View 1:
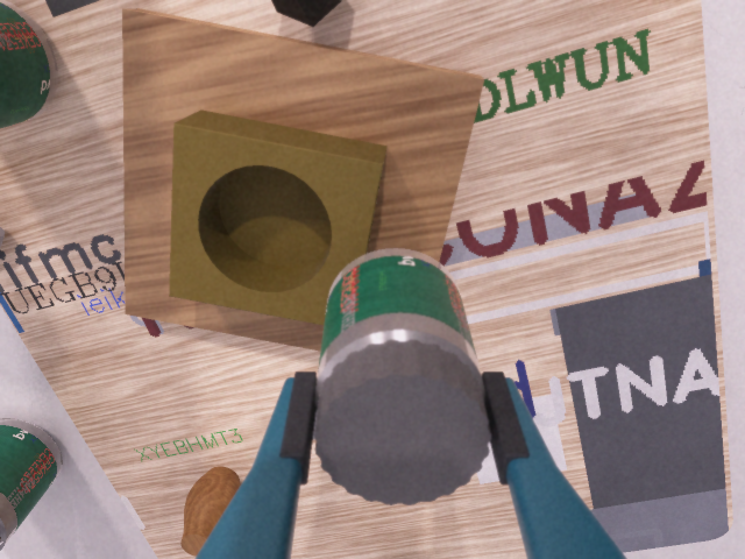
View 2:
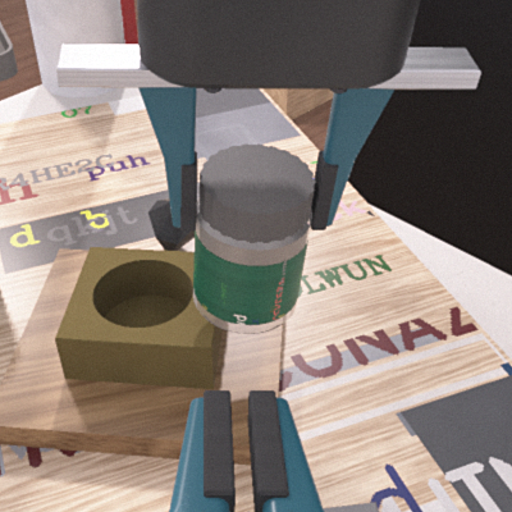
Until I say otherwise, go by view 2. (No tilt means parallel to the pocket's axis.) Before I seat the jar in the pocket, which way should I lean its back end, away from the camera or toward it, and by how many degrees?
Away from the camera, by 4 degrees.

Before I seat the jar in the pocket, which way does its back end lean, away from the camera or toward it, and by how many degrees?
Toward the camera, by 4 degrees.

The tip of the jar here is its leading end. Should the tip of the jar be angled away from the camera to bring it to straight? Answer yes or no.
no

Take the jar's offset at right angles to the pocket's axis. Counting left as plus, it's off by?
-39.6 mm

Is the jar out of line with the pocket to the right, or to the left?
right

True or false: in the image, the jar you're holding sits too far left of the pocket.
False

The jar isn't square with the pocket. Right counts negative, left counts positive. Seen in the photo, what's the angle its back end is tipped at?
-4°

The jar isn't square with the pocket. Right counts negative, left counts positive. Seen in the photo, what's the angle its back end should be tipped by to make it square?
4°

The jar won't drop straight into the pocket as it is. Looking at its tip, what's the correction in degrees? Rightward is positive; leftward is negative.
+4°

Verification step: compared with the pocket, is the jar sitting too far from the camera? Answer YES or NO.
NO

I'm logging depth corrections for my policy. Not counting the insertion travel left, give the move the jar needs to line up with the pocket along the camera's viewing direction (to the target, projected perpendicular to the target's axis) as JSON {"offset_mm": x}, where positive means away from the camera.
{"offset_mm": 18.6}
